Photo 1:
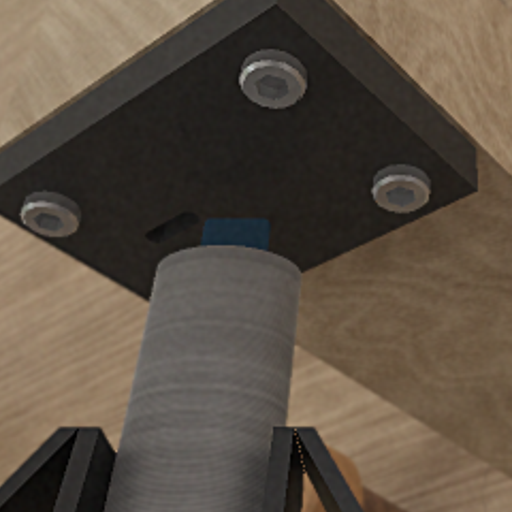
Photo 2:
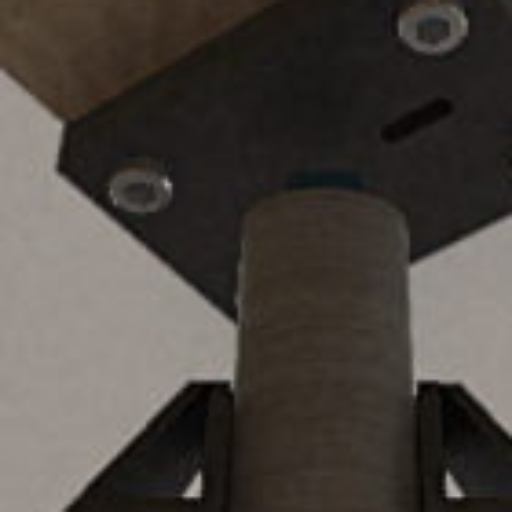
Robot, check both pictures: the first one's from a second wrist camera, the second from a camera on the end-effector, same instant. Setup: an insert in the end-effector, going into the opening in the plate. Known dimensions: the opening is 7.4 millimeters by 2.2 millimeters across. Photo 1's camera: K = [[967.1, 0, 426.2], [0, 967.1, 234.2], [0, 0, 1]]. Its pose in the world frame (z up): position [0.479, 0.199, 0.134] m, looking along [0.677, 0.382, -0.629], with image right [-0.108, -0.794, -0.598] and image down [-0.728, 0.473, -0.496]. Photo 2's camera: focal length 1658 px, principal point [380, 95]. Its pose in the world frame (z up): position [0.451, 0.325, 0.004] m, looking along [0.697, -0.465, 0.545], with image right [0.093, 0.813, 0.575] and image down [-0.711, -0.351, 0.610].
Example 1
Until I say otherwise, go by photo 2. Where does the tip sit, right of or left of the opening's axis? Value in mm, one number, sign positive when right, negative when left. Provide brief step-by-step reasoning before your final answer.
Tip at [324, 175], opening at [415, 121]
Gap along the axis ≈ 2.6 mm
Pushed straight in, it lands at [324, 155]
Its miss has a component of 91.9 px left
Scale that way ≈ 11.32 px/mm
Offset = 91.9 / 11.32 = 8.1 mm
Answer: -8.1
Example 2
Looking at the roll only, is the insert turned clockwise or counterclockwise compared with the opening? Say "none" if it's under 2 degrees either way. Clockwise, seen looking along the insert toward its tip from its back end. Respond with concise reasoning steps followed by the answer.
Across its tip, its midline runs from [287, 175] to [362, 175]
Matched to the opening, that would run from [295, 191] to [355, 159]
So it's rolled about 37° clockwise
Answer: clockwise
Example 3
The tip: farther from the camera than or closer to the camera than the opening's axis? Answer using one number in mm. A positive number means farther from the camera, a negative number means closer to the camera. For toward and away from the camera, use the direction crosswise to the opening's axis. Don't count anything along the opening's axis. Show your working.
Photo 2: tip at [324, 175], opening at [415, 121]
Photo 1: tip at [238, 222], opening at [172, 227]
Let g be the gap along the axis, d the offset away from photo 2's camera, and s the offset to the right in photo 2
s ≈ -8.1 mm
In photo 2 it looks 4.3 mm out along the axis: 0.67 g + 0.74 d + 0.03 s = 4.3
In photo 1 it looks -1.8 mm out along the axis: 0.8 g - 0.56 d + 0.22 s = -1.8
Solving: g = 2.6 mm, d = 3.8 mm
Answer: 3.8
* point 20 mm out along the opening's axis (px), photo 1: [136, 396]
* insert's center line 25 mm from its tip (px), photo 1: [201, 452]
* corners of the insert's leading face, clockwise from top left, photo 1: [204, 218], [269, 218], [271, 227], [207, 226]
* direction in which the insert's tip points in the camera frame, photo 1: [0.01, -0.79, 0.62]
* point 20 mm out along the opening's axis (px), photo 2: [426, 290]
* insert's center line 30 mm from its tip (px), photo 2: [324, 454]
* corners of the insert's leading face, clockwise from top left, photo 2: [287, 169], [362, 169], [361, 181], [287, 181]
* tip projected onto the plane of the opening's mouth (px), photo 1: [241, 202]
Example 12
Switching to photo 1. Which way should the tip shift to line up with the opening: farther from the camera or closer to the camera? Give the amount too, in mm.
farther, 6.2 mm
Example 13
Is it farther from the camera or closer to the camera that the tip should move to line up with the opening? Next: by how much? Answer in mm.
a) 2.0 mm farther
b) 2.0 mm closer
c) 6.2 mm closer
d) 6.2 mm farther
d
